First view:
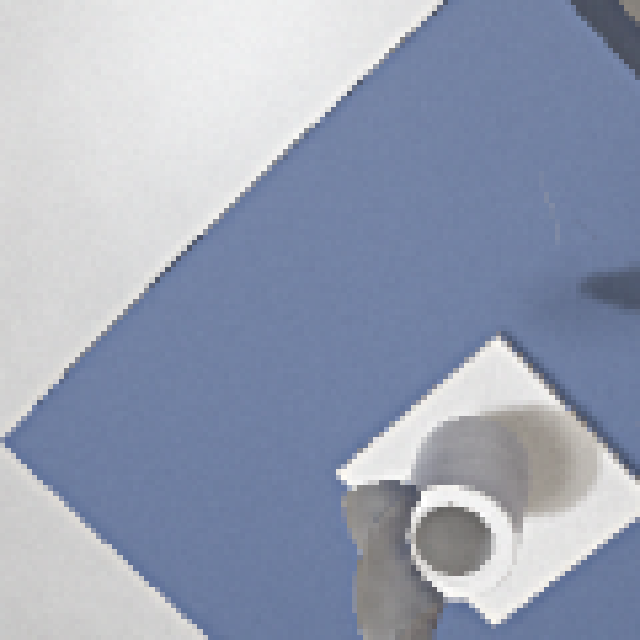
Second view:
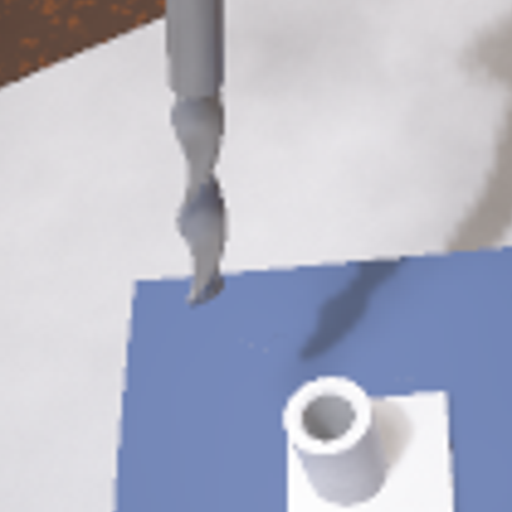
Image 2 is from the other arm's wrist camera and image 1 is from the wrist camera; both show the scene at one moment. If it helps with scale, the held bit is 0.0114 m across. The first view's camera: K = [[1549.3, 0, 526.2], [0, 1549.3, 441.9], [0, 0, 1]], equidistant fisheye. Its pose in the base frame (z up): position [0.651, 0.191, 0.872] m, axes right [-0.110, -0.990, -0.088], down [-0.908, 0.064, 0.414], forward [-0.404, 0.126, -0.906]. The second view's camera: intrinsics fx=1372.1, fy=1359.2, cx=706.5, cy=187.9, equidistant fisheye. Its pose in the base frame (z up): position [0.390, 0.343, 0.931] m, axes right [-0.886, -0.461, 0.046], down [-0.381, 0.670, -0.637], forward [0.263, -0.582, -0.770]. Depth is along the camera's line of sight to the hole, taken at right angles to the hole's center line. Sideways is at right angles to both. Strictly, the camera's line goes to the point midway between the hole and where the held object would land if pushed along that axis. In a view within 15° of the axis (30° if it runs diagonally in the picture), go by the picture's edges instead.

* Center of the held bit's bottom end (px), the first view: (381, 497)
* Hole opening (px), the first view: (452, 544)
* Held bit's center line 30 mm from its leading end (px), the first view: (401, 609)
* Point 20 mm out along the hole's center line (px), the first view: (436, 605)
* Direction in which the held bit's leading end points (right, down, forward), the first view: [-0.16, -0.43, 0.89]
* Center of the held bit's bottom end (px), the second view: (205, 292)
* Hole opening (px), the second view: (327, 414)
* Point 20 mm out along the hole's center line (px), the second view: (311, 371)
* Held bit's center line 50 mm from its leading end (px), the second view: (197, 119)
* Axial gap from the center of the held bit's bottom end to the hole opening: 34.8 mm
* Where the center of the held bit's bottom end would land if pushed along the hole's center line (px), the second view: (240, 373)
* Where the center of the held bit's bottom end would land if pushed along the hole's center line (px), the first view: (419, 400)
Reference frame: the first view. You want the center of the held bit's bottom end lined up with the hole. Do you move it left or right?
Right
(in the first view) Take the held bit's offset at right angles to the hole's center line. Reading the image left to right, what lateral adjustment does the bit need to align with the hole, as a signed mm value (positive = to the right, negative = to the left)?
+12.5 mm
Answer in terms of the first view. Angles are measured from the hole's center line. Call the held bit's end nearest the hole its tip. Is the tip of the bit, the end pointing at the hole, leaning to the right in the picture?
No
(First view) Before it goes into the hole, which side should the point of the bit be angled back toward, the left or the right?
It should be angled back toward the right.
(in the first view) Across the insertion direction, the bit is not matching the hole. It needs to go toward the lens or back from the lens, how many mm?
Back from the lens, 23.3 mm.
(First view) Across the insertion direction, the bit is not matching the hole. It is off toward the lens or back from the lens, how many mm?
Toward the lens, 23.3 mm.
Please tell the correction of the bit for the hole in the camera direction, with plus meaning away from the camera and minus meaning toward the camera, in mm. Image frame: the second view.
-20.8 mm
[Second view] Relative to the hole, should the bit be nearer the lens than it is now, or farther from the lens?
Nearer
